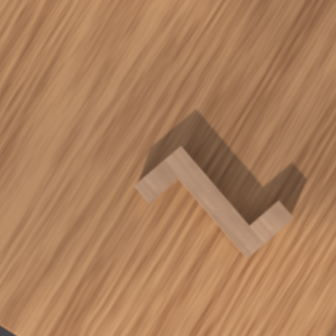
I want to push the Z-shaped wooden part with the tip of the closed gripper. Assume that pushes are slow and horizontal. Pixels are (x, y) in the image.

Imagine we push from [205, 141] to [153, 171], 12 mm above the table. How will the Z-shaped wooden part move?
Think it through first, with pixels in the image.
In the image, it goes mostly left.
The center of mass is at [213, 202].
The push's line passes above the center of mass.
Pushing left, above the center of mass, turns it counterclockwise.
Answer: It slides, and turns counterclockwise by about 30° (seen from above).
